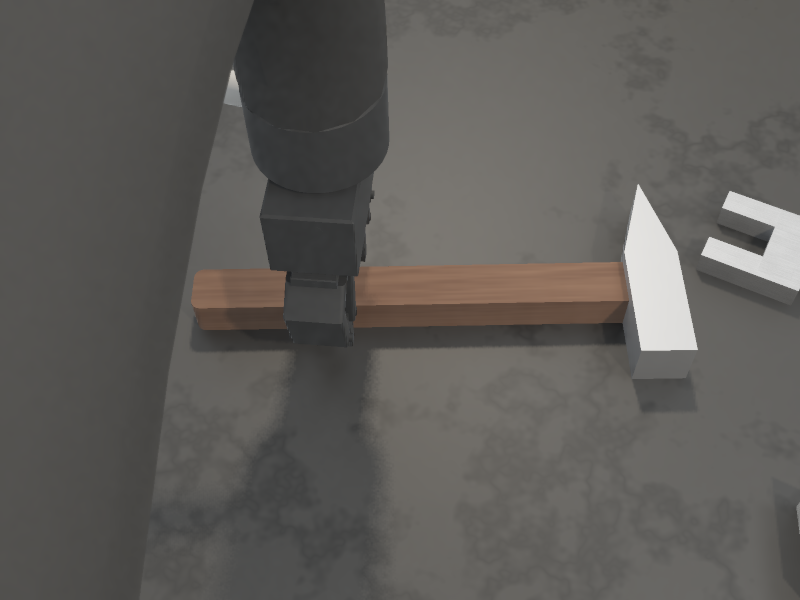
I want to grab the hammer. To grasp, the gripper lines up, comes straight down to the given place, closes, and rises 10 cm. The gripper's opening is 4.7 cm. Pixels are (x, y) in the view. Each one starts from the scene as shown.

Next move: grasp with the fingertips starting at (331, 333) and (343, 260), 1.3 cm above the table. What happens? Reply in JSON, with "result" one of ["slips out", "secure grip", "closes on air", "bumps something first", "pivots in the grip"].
{"result": "pivots in the grip"}

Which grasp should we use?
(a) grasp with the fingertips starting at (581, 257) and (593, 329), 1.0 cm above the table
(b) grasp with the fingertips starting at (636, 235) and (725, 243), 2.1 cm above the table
(a)
